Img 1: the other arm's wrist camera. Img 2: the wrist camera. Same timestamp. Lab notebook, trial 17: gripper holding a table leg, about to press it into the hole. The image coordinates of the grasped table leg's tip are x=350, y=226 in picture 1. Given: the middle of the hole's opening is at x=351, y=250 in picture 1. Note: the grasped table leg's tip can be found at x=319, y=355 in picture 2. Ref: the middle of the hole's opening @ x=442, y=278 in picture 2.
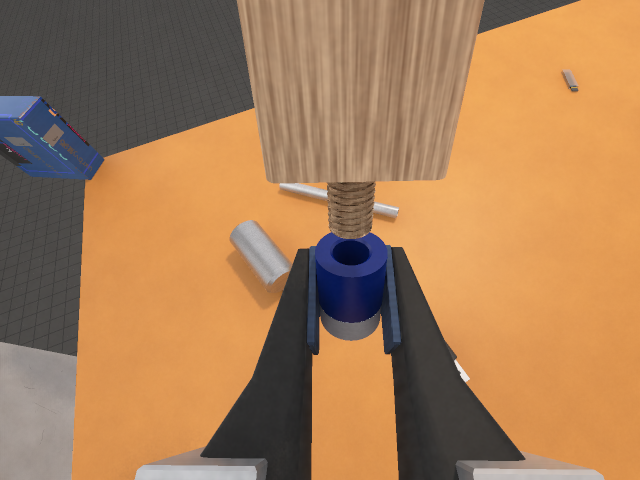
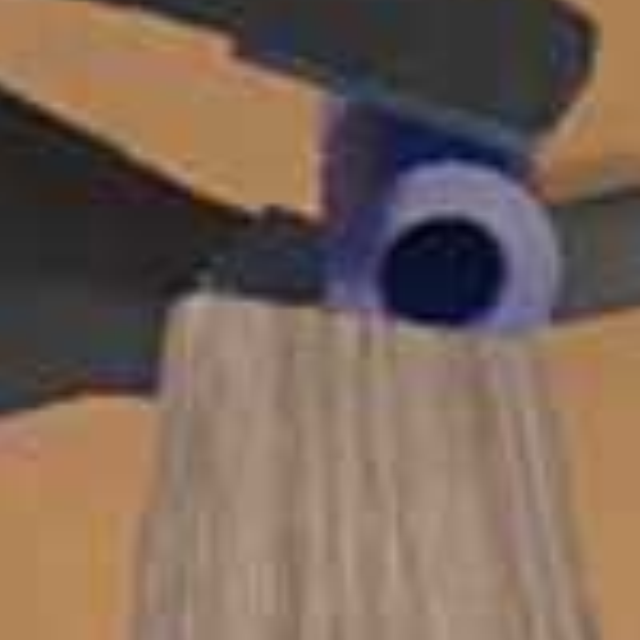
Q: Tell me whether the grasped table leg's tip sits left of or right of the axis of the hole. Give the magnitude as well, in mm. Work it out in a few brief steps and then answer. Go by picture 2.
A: Leading end at x=319, y=355, hole at x=442, y=278
Gap along the axis ≈ 14.6 mm
Pushed straight in, it lands at x=312, y=250
Its miss has a component of 126.1 px left
Scale that way ≈ 14.0 px/mm
Offset = 126.1 / 14.0 = 9.0 mm
=> 9.0 mm left

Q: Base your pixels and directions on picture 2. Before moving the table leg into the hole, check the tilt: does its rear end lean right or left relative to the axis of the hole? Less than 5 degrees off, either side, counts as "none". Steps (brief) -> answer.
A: Leading end at x=319, y=355
20 mm back along its center line: x=331, y=529
If it were straight, that would be at x=331, y=529
The difference has a component of 0.3 px left
At about 16.86 px/mm, that's 0.3 / 16.86 = 0.0 mm
Its rear end leans asin(0.0 / 20) = 0° that way
=> none

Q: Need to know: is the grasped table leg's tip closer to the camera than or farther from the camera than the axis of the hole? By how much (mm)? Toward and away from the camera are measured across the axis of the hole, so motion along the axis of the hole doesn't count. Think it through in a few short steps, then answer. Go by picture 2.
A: Picture 2: leading end at x=319, y=355, hole at x=442, y=278
Picture 1: leading end at x=350, y=226, hole at x=351, y=250
Let g be the gap along the axis, d the offset away from picture 2's camera, and s the offset to the right in picture 2
s ≈ -9.0 mm
In picture 2 it looks 3.1 mm out along the axis: 0.47 g + 0.88 d + 0.06 s = 3.1
In picture 1 it looks 4.3 mm out along the axis: 0.74 g + 0.24 d + 0.62 s = 4.3
Solving: g = 14.5 mm, d = -3.6 mm
=> 3.6 mm closer
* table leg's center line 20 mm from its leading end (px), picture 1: x=352, y=111
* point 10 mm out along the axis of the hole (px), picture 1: x=351, y=215
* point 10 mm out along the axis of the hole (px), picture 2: x=453, y=349
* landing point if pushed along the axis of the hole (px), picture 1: x=349, y=281

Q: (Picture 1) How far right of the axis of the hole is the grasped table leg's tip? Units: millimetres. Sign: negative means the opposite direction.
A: -0.2
